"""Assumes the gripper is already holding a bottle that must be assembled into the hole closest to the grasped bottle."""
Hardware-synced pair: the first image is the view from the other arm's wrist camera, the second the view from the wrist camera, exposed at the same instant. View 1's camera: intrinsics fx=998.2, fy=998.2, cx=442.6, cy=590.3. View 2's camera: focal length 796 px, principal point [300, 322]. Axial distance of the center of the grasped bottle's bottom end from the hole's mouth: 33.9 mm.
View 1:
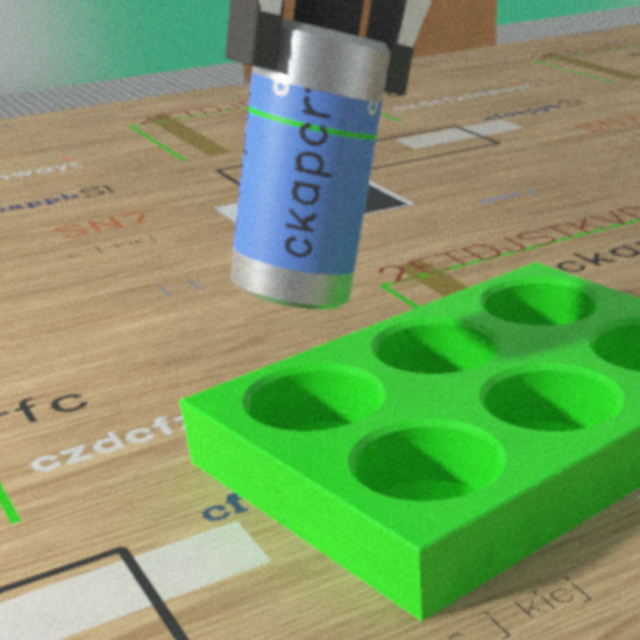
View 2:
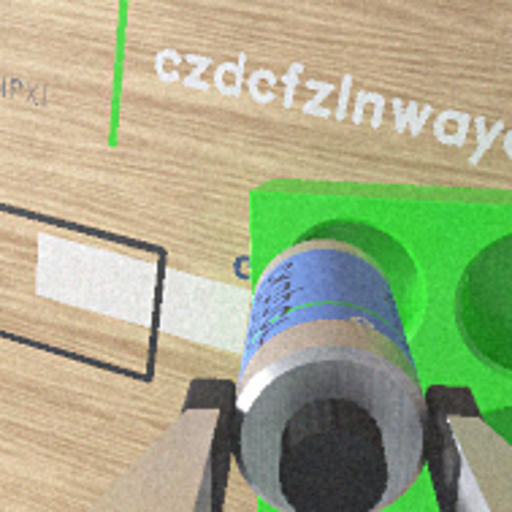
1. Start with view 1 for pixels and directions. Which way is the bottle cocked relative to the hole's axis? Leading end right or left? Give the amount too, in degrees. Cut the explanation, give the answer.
14° left

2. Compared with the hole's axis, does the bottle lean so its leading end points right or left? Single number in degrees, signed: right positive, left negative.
-14

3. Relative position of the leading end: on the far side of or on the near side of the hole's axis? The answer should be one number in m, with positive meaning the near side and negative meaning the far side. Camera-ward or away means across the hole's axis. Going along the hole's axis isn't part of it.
-0.006

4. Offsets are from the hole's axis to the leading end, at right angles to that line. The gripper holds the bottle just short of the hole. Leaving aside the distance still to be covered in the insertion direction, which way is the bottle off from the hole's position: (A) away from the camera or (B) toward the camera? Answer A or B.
A

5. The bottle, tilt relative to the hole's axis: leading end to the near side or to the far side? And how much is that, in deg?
8° to the near side

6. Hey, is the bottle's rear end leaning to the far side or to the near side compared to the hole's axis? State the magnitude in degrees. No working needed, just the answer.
8° to the far side
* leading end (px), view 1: [289, 293]
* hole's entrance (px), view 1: [313, 395]
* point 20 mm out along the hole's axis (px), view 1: [307, 340]
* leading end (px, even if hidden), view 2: [322, 304]
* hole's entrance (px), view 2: [350, 292]
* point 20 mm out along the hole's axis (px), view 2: [335, 312]
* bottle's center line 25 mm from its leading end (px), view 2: [324, 339]
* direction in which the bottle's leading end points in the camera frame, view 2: [0.00, -0.37, 0.93]
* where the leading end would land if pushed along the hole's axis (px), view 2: [351, 271]
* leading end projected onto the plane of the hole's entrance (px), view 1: [301, 388]
